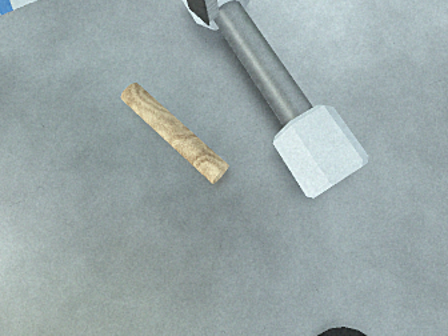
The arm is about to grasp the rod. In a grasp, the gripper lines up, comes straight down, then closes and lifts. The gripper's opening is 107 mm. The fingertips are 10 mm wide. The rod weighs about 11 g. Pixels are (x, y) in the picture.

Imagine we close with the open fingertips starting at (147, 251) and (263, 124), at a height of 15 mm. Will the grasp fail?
Yes.
